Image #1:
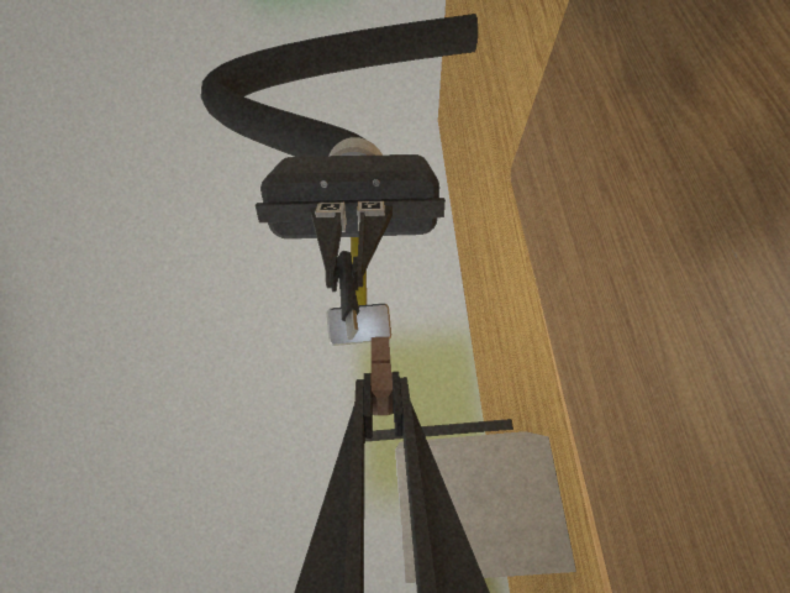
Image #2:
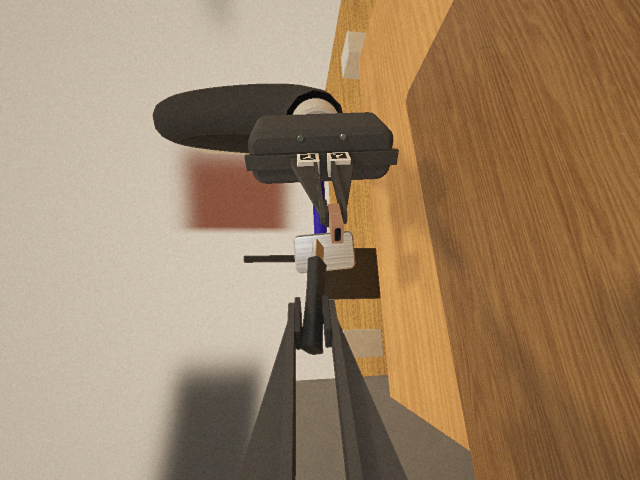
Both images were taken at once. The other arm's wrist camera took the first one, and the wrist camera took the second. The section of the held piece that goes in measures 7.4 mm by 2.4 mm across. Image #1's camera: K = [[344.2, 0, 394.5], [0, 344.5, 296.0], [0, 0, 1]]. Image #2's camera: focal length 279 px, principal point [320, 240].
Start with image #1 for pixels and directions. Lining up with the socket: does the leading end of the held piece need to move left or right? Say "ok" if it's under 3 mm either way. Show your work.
Tip at [352, 334], socket at [380, 348]
Gap along the axis ≈ 18.1 mm
Pushed straight in, it lands at [351, 367]
Its miss has a component of 29.1 px left
Scale that way ≈ 2.86 px/mm
Offset = 29.1 / 2.86 = 10.2 mm
Final answer: right
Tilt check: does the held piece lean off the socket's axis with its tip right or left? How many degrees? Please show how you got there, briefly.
Tip at [352, 334]
30 mm back along its center line: [346, 280]
If it were straight, that would be at [355, 292]
The difference has a component of 8.6 px left
At about 2.17 px/mm, that's 8.6 / 2.17 = 4.0 mm
Its rear end leans asin(4.0 / 30) = 8° that way, so its tip points right
Final answer: right, 8 deg
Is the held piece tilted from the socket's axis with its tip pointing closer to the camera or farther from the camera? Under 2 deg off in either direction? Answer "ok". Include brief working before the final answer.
Tip at [352, 334]
30 mm back along its center line: [346, 280]
If it were straight, that would be at [355, 292]
The difference has a component of 13.0 px closer to the camera
At about 1.81 px/mm, that's 13.0 / 1.81 = 7.2 mm
Its rear end leans asin(7.2 / 30) = 14° that way, so its tip points farther from the camera
Final answer: farther
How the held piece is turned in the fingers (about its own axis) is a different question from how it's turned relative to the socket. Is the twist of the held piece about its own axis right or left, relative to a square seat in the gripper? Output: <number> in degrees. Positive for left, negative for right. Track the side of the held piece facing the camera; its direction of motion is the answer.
-28
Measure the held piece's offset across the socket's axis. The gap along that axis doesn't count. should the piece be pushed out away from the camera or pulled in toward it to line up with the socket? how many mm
pulled in toward the camera, 9.2 mm
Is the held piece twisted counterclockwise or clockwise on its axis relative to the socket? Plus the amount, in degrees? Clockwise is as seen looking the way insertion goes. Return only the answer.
counterclockwise, 27 deg
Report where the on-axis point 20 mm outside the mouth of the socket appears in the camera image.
[378, 313]
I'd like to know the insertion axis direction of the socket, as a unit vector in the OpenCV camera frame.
[0.06, 0.57, -0.82]
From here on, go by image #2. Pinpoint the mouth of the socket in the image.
[337, 234]
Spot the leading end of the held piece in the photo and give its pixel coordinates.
[318, 244]
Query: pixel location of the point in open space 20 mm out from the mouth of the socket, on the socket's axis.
[342, 260]
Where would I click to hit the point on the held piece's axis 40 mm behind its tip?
[312, 334]
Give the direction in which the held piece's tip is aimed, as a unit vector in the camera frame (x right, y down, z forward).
[0.05, -0.78, 0.63]
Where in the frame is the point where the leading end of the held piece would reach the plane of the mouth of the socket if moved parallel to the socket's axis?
[316, 221]
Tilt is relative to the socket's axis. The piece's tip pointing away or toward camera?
toward
